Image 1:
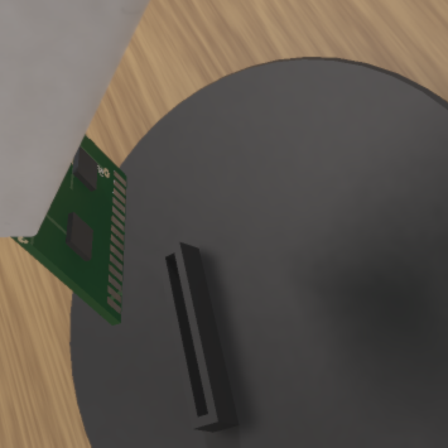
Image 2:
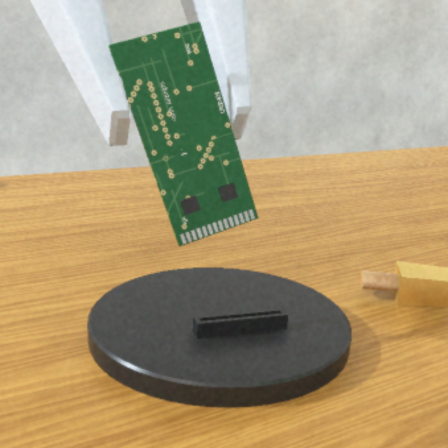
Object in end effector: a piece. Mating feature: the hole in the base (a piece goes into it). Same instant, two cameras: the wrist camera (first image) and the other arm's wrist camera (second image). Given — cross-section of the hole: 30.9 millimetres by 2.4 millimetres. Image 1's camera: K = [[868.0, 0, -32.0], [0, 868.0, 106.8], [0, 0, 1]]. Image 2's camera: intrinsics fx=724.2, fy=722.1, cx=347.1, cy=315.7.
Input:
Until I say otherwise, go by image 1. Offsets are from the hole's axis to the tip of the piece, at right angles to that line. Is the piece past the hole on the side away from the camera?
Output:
No

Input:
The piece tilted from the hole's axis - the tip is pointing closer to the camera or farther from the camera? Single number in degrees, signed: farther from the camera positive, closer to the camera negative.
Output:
-1

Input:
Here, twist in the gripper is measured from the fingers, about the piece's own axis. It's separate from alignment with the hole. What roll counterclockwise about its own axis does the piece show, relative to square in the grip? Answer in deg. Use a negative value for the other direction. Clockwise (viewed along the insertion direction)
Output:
-1
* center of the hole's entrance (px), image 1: (185, 331)
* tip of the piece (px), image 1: (120, 246)
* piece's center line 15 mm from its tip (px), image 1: (67, 195)
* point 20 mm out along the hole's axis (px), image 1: (112, 312)
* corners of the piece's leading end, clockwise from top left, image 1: (120, 179), (127, 176), (121, 323), (112, 326)
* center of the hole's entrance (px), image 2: (241, 315)
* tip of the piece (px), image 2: (219, 231)
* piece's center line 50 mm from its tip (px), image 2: (173, 89)
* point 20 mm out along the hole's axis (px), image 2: (245, 264)
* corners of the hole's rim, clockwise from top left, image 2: (198, 318), (280, 310), (282, 313), (200, 321)
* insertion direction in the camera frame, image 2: [-0.12, 0.89, 0.43]
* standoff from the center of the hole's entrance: 2.8 cm
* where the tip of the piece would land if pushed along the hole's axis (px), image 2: (215, 304)
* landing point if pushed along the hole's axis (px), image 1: (226, 279)
